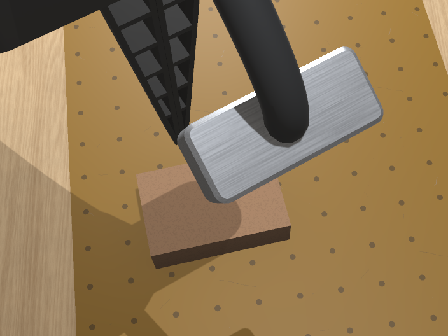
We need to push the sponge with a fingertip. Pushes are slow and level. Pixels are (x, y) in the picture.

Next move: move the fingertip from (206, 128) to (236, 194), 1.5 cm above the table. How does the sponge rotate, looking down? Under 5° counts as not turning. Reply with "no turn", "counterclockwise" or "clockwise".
clockwise
